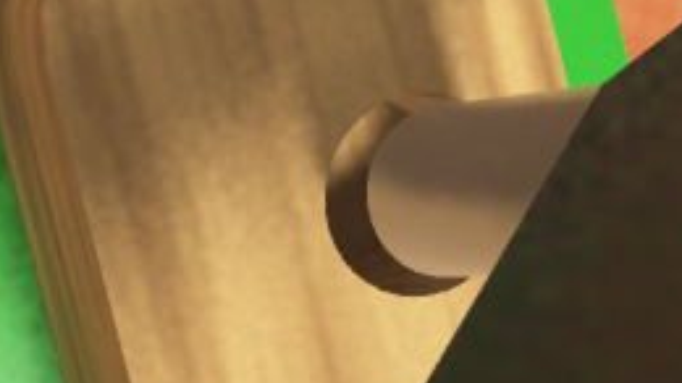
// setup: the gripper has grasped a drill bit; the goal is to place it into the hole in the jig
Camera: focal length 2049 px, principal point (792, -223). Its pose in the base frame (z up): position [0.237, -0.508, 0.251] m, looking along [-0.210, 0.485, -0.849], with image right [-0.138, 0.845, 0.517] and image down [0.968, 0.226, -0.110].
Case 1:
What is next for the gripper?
Swing the drill bit's tail end 5.3° down in the image and 2.8° closer to the camera, pivoting on its leading end. Shift the drill bit 1.3 mm farther from the camera. Then guide it straight in.

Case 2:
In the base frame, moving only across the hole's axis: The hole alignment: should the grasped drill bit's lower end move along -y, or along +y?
+y

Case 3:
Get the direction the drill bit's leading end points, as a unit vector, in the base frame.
[0.09, -0.05, -0.99]

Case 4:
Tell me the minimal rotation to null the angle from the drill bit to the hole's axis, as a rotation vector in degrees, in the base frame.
[3, 5, 0]

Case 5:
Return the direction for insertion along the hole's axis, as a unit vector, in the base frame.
[0.00, 0.00, -1.00]
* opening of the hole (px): (422, 194)
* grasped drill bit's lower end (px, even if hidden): (438, 190)
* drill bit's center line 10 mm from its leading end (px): (502, 186)
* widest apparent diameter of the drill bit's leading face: 136 px
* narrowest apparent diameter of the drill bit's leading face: 122 px
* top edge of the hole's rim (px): (442, 94)
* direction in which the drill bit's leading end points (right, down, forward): [-0.57, 0.19, 0.80]
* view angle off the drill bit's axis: 25.1°

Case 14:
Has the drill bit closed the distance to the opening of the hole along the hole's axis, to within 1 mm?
no
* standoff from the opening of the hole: 6.4 mm
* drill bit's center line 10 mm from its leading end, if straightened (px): (493, 199)
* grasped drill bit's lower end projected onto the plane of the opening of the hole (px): (406, 185)
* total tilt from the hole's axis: 5.9°
